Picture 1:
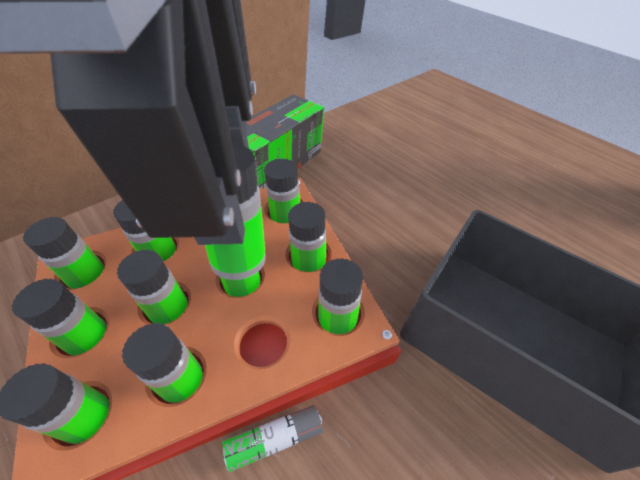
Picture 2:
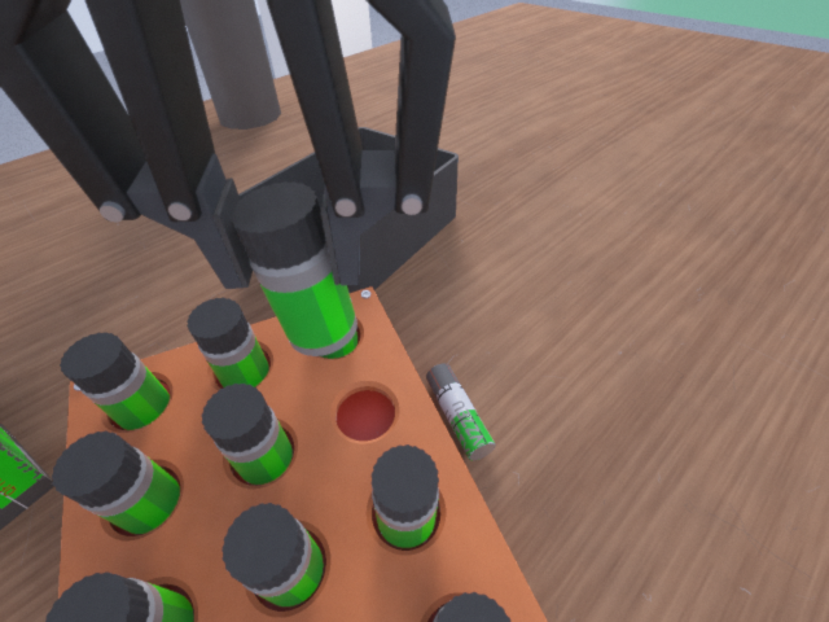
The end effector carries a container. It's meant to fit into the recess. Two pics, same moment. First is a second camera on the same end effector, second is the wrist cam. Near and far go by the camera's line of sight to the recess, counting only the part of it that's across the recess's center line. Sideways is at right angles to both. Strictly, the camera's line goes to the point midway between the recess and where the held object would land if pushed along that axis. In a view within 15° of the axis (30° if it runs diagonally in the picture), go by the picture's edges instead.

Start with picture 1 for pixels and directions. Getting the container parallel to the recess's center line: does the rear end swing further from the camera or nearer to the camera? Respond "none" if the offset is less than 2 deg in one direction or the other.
Nearer

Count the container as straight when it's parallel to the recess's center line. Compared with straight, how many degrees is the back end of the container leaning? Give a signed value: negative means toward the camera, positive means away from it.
+5°

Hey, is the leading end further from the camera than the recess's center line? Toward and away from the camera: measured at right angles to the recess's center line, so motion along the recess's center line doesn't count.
Yes
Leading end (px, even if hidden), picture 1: (238, 261)
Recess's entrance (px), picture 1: (262, 341)
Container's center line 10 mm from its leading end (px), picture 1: (235, 245)
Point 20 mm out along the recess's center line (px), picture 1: (257, 325)
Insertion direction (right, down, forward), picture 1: [0.00, 0.64, 0.77]
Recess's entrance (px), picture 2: (365, 410)
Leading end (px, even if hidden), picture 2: (324, 331)
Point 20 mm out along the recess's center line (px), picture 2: (361, 388)
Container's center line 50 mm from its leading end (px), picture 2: (274, 208)
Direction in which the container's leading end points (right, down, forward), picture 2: [0.11, 0.67, 0.74]
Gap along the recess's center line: 64.0 mm
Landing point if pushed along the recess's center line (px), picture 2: (345, 416)
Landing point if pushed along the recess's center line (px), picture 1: (258, 327)

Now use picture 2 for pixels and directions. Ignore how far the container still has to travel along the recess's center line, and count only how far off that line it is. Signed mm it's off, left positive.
9.0 mm

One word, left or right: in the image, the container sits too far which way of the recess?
left
